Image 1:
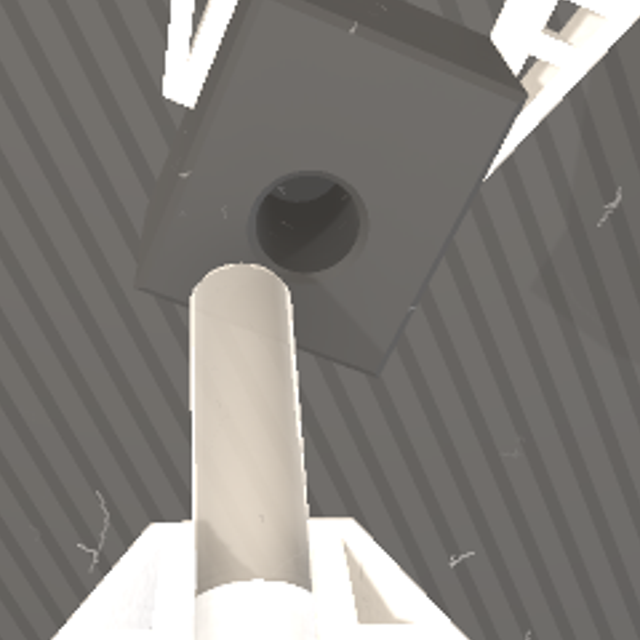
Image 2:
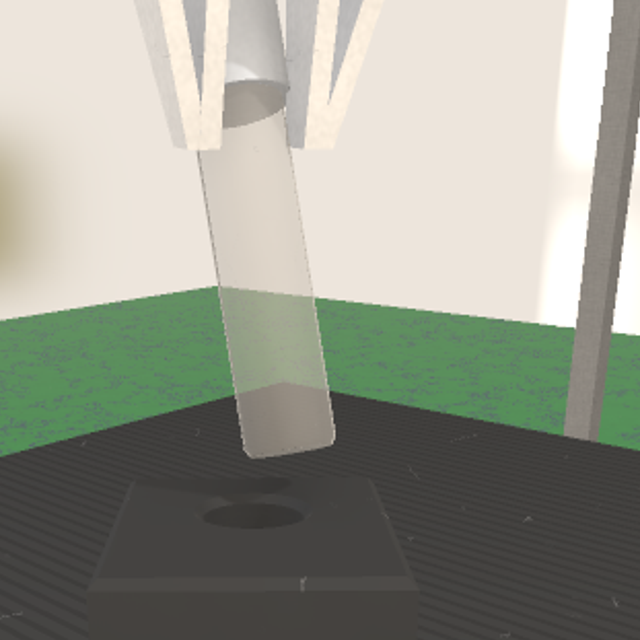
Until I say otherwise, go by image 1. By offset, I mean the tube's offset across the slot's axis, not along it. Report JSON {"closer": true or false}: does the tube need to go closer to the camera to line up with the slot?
{"closer": true}
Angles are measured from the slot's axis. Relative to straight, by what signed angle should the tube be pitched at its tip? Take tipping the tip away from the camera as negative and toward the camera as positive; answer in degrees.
-19.7°
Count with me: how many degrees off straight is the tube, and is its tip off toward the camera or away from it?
19.7 degrees, toward the camera.
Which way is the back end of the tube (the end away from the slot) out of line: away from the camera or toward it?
Away from the camera
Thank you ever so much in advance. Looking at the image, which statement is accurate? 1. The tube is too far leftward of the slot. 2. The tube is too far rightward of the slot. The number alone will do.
1
